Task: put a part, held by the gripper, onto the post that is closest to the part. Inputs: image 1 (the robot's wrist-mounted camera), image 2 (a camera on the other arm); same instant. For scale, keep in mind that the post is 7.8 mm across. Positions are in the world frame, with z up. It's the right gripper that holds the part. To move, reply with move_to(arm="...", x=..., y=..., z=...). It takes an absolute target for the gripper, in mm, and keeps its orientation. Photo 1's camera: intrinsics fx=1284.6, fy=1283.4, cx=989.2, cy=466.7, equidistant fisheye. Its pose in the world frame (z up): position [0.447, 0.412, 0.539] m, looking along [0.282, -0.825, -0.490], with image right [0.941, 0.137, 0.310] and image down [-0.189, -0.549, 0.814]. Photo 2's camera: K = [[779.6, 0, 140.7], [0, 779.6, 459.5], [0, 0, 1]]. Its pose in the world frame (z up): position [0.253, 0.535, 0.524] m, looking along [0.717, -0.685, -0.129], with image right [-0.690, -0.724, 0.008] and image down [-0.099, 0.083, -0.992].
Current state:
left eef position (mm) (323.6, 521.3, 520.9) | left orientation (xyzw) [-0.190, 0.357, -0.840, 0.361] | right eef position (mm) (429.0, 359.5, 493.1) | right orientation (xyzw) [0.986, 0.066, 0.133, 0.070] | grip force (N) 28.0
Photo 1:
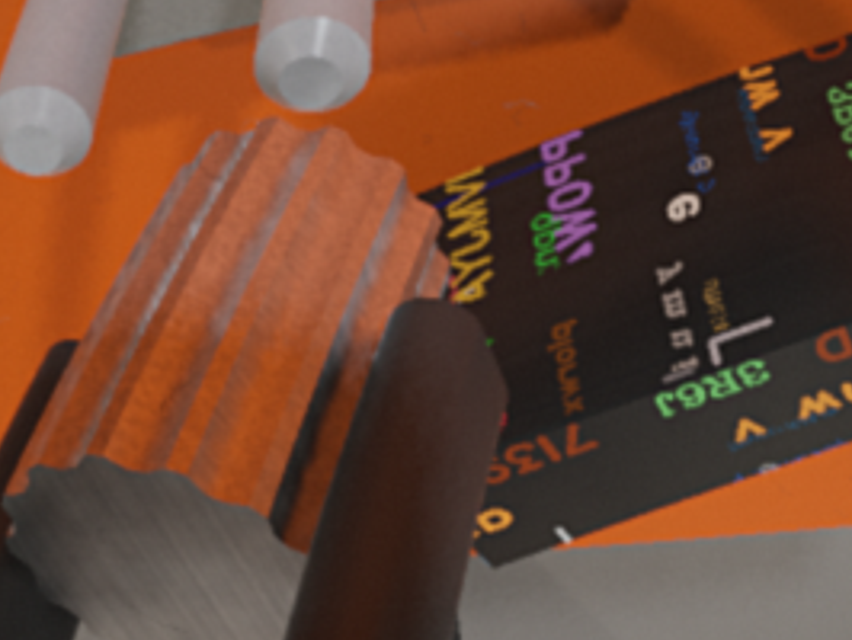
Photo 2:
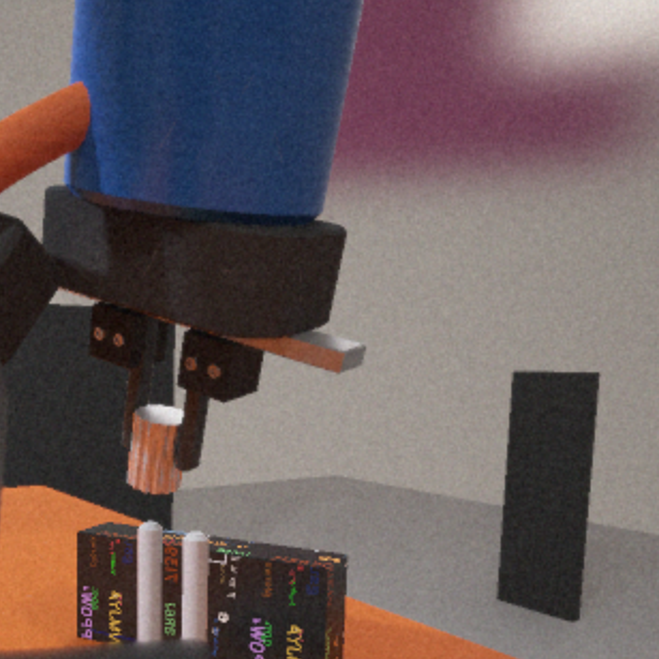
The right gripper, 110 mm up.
move_to(arm="right", x=429.0, y=359.5, z=603.1)
